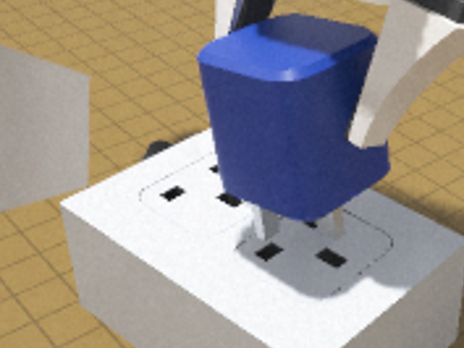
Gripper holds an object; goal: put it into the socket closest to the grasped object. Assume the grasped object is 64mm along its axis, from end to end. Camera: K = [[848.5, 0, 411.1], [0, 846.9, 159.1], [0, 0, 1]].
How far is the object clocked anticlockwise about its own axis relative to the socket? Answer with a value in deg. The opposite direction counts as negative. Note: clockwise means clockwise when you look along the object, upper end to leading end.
-1
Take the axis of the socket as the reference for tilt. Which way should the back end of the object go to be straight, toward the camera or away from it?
Toward the camera, by 6°.
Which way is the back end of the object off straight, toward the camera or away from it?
Away from the camera, by 6°.
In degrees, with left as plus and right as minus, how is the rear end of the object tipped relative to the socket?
+7°
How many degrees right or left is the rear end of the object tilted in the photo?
7° left.
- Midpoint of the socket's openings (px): [314, 247]
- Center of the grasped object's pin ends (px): [314, 228]
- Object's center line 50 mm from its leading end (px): [293, 84]
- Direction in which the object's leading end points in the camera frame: [0.06, 0.88, 0.47]
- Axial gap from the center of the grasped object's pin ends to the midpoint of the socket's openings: 8 mm
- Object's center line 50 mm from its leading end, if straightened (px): [314, 91]
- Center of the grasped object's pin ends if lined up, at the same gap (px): [314, 228]
